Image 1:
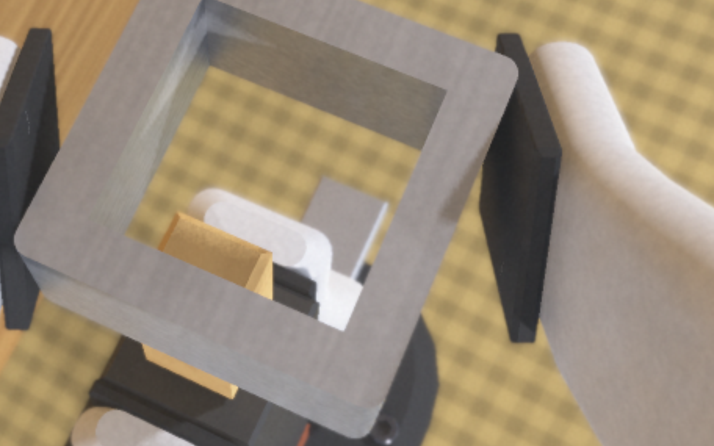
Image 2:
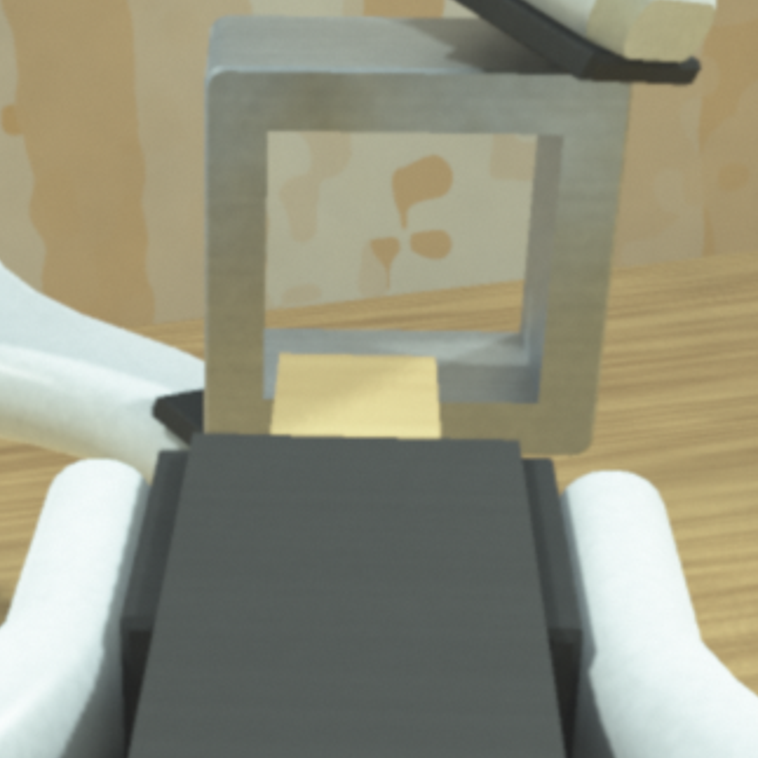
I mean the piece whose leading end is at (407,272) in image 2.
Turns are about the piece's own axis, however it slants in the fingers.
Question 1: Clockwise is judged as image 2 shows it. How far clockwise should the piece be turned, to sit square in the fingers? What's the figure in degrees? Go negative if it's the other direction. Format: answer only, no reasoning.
23
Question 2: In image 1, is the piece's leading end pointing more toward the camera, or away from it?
Away
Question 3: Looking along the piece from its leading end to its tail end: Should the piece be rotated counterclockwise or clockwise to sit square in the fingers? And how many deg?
Clockwise, 23°
